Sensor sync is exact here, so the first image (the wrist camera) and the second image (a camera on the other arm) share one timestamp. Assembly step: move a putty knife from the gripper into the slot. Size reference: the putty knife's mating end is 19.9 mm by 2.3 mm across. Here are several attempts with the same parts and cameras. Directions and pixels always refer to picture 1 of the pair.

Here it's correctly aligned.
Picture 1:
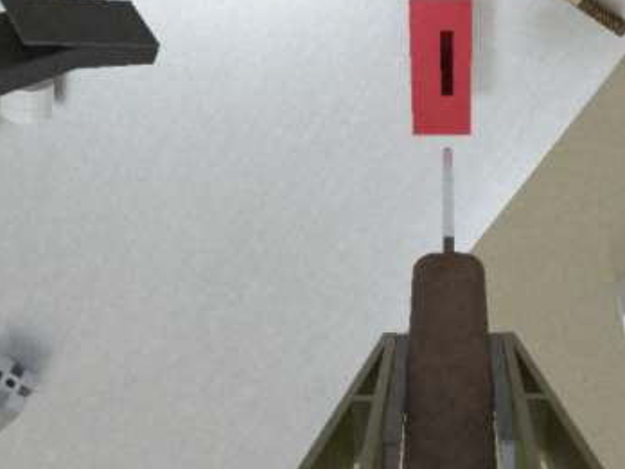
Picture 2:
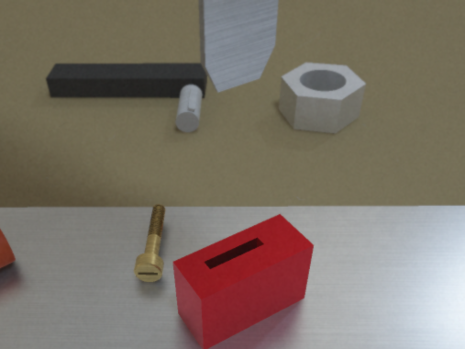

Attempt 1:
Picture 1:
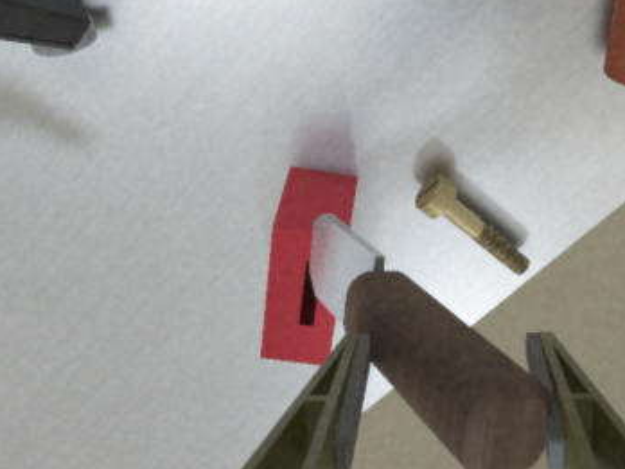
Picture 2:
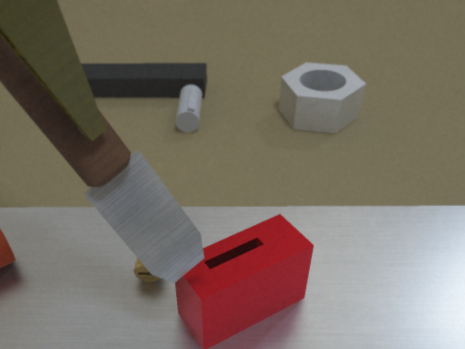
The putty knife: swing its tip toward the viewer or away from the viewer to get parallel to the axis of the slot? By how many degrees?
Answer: 24° toward
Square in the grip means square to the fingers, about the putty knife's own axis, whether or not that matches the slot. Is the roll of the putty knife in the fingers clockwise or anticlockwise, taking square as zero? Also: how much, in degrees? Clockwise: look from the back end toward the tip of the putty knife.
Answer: 8° clockwise
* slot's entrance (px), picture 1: (309, 294)

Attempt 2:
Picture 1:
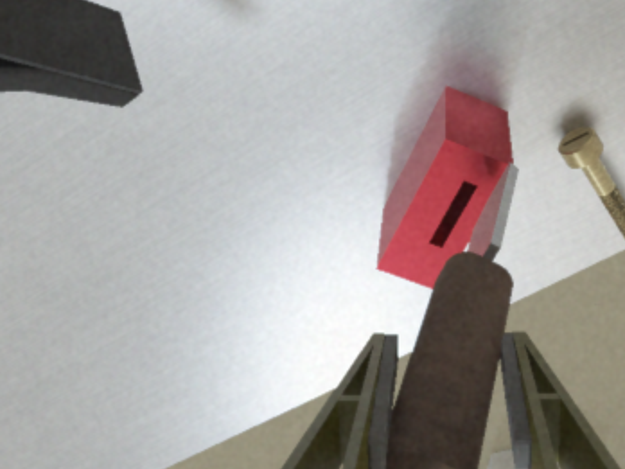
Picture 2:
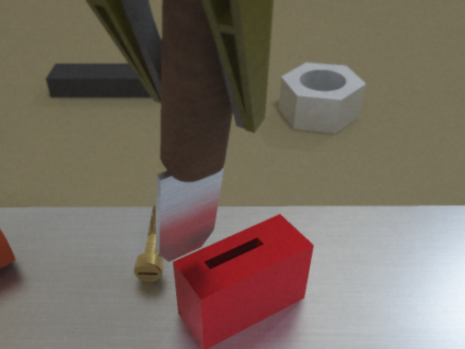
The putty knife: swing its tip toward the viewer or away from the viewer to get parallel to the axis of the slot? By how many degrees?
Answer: 4° toward
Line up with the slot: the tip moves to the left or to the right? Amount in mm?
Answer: 12 mm left
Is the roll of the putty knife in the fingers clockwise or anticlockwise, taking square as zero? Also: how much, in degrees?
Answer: 25° clockwise
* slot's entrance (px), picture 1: (452, 215)

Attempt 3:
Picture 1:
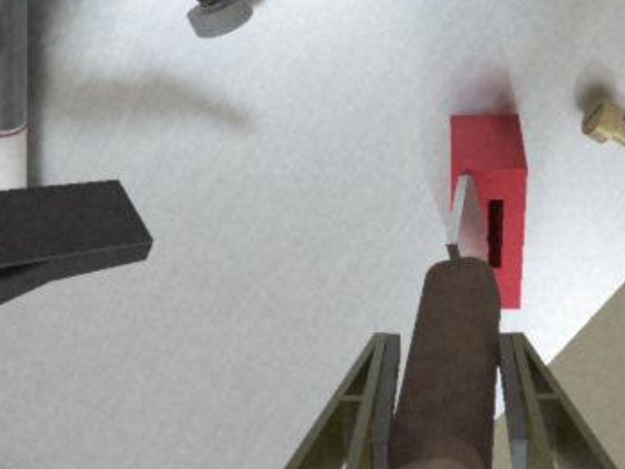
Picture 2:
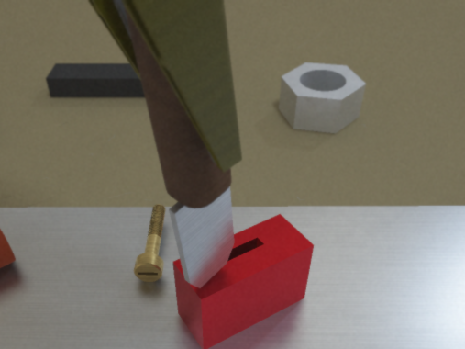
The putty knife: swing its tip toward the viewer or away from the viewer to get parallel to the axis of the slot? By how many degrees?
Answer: 8° toward
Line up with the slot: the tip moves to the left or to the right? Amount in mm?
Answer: 4 mm right
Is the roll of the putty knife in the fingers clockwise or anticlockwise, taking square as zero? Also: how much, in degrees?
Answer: 15° anticlockwise
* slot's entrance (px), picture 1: (494, 235)

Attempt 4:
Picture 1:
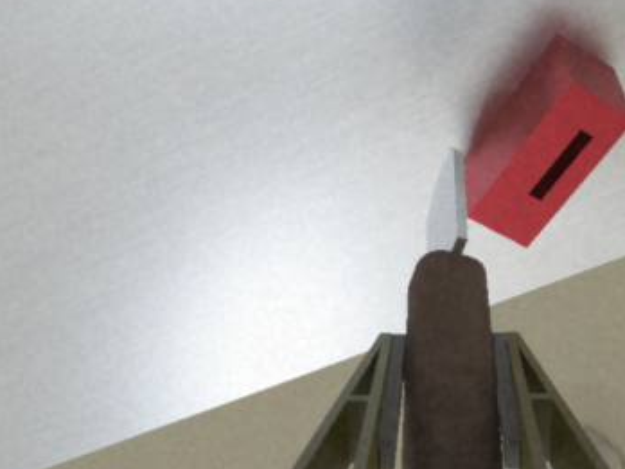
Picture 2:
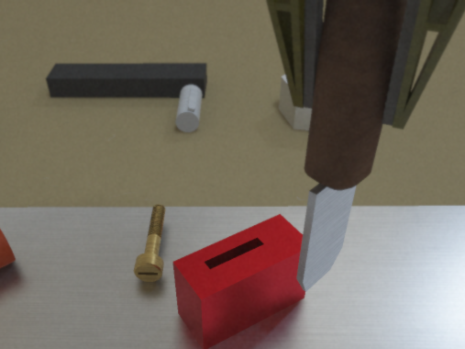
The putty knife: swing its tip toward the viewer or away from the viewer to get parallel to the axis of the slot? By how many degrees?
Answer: 0°
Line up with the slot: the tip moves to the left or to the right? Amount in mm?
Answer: 28 mm right
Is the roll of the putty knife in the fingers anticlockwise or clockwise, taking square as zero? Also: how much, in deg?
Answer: 19° clockwise
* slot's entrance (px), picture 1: (560, 166)

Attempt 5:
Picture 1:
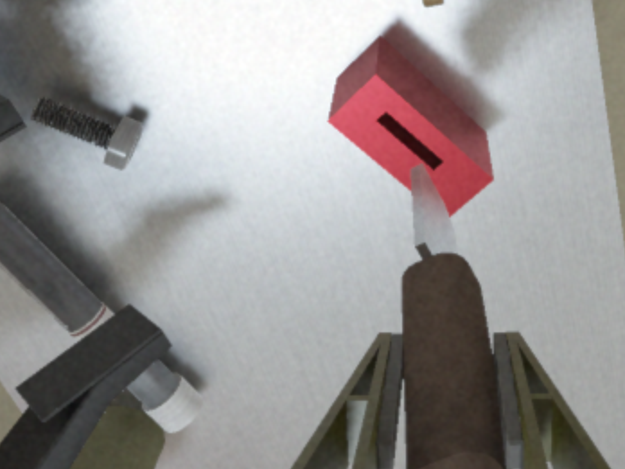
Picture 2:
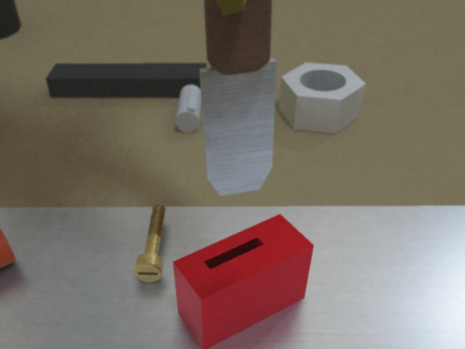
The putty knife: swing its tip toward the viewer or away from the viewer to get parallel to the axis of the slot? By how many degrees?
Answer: 2° toward
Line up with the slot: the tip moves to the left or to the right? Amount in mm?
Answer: 5 mm left
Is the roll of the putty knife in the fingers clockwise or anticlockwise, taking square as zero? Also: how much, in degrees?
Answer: 24° anticlockwise
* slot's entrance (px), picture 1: (410, 141)
